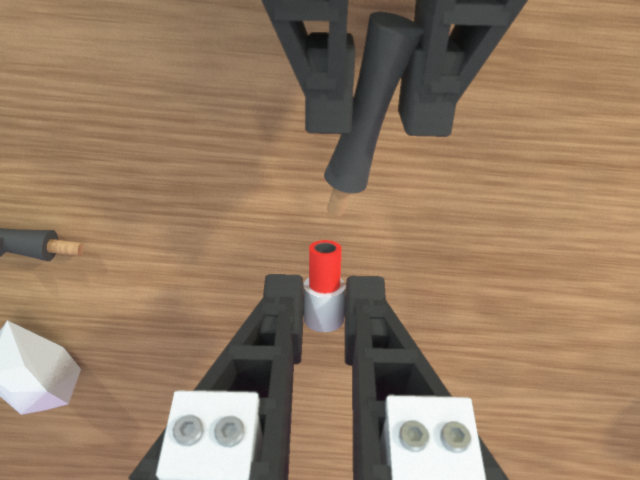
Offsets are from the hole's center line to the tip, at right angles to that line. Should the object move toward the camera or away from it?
toward
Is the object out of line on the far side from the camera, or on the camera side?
On the far side from the camera, 7.0 mm.
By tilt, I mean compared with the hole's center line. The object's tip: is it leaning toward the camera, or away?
away
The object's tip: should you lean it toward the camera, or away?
toward
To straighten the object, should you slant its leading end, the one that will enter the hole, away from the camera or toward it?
toward
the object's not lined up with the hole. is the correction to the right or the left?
to the left
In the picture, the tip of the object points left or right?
left
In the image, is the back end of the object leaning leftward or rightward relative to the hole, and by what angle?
Rightward, 12.7°
